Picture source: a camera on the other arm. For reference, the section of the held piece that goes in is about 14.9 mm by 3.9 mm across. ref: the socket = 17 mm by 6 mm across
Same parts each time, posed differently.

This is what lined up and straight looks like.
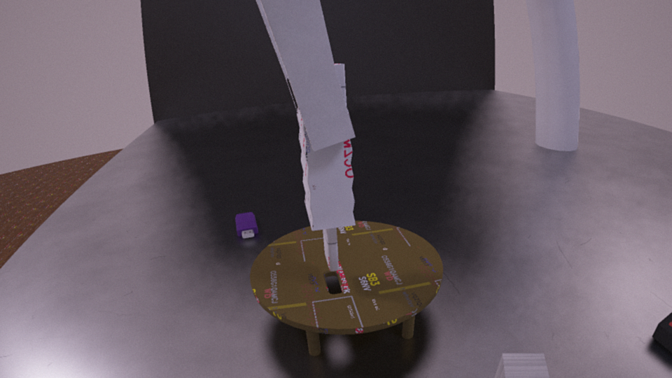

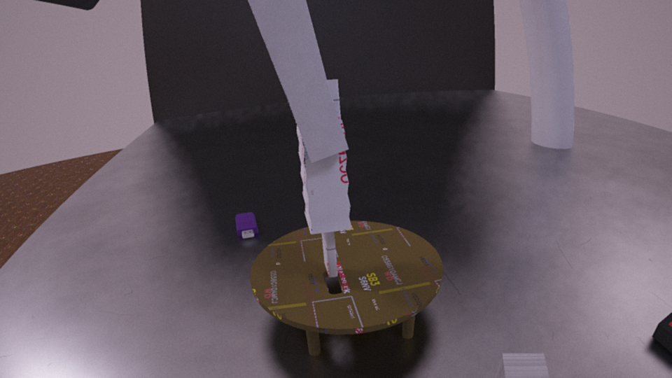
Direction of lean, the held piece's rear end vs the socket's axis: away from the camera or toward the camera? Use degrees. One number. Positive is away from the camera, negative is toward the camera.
7

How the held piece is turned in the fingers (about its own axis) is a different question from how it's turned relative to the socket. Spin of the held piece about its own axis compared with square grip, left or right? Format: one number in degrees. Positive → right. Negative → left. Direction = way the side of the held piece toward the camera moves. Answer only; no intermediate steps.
0

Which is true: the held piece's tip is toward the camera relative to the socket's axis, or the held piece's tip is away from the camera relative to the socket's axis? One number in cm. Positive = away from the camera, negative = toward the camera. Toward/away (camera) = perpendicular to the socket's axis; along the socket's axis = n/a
0.36

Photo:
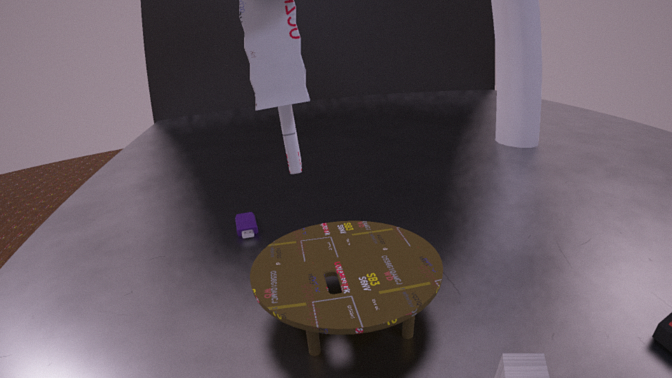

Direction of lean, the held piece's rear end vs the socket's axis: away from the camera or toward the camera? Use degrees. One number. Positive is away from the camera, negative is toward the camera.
0

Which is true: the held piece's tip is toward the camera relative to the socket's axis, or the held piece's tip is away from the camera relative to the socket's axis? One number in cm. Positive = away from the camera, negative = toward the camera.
-1.21

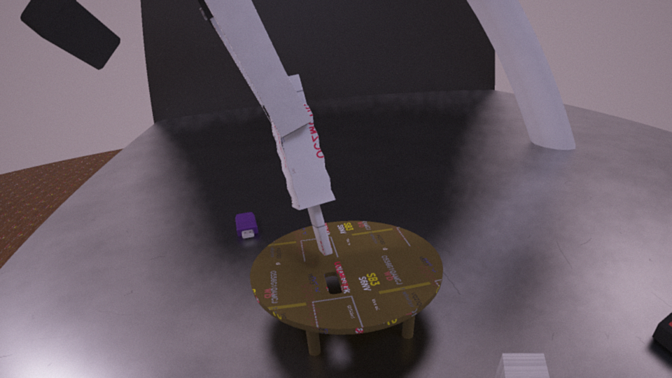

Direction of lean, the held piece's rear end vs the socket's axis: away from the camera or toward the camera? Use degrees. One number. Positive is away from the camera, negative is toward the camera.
18

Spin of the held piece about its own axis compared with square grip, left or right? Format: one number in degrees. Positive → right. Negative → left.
6

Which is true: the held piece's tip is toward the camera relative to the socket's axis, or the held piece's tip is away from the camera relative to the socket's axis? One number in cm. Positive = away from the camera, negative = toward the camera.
1.36

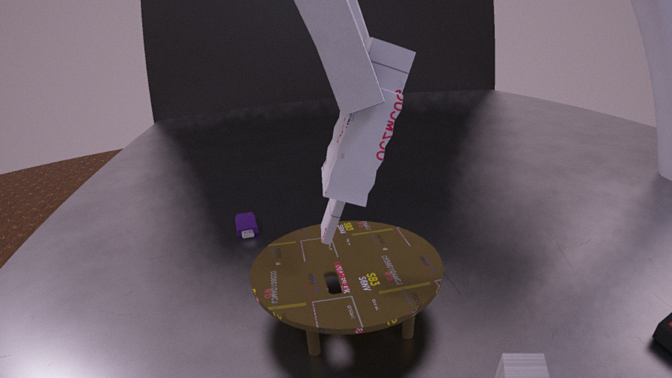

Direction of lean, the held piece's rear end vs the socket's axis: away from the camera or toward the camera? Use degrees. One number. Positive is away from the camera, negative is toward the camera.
-4

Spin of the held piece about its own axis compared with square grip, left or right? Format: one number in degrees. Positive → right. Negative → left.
18

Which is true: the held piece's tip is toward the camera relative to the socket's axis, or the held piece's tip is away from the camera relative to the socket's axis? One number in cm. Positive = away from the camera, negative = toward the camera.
0.35
